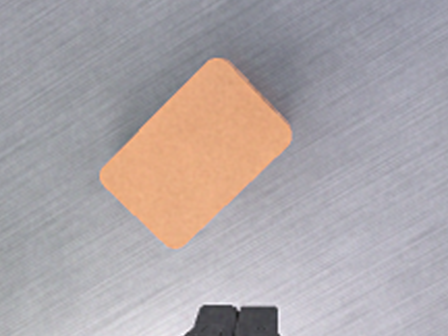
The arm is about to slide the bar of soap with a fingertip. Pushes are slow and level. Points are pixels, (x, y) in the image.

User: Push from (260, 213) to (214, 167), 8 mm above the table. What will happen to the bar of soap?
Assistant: It slides along with almost no turn.
